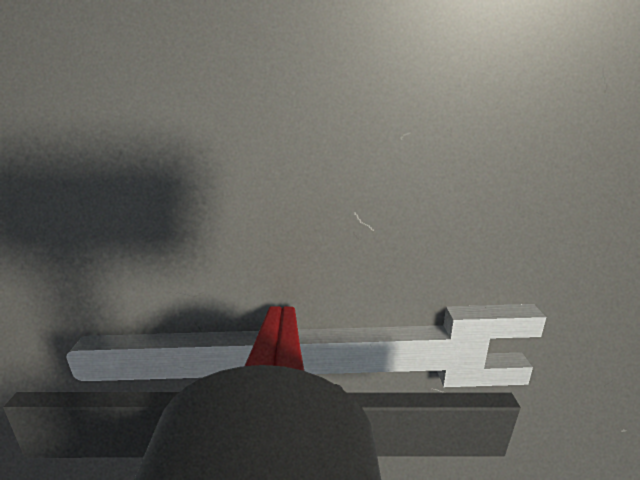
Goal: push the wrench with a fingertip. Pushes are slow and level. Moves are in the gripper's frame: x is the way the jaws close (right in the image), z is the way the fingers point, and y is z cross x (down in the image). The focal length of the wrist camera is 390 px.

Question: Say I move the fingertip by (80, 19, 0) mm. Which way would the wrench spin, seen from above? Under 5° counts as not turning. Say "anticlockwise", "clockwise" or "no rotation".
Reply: clockwise

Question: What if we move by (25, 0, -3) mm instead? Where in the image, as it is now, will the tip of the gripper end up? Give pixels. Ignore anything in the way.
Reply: (345, 317)
